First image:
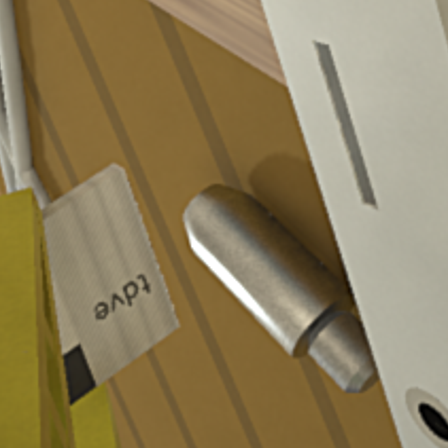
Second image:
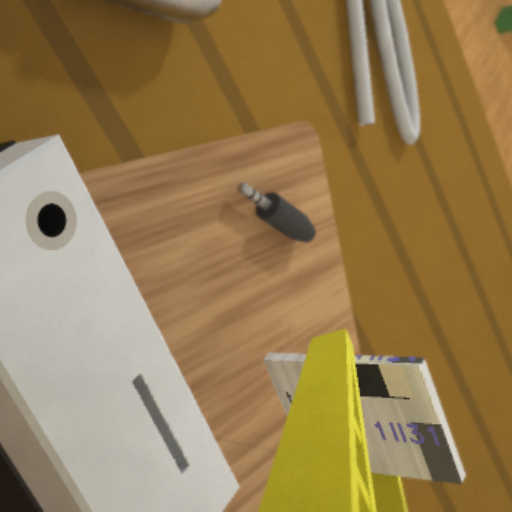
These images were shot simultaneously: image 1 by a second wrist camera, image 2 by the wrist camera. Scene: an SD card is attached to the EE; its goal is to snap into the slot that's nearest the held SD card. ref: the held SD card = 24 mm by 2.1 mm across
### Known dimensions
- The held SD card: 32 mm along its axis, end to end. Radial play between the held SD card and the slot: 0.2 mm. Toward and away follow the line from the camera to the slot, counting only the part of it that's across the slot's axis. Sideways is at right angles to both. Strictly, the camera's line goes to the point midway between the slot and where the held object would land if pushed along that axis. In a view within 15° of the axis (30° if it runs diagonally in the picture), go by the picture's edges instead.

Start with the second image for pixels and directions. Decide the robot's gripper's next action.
Roll the SD card 2° counterclockwise, as seen from its back end. Move the SD card 5 mm down in the image and 2 mm toward the camera. Then push it straight in.
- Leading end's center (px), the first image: (148, 245)
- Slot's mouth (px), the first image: (346, 126)
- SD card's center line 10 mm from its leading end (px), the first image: (84, 289)
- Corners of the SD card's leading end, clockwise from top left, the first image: (114, 162), (124, 167), (180, 325), (170, 318)
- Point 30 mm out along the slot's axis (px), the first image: (166, 249)
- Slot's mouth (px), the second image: (162, 425)
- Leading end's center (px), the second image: (288, 409)
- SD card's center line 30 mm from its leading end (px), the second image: (432, 421)
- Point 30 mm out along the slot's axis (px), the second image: (278, 438)
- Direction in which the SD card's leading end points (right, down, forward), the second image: [-0.82, 0.11, 0.56]
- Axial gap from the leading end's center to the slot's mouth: 30 mm
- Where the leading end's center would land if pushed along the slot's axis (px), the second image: (174, 399)
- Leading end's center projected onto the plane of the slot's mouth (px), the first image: (320, 129)
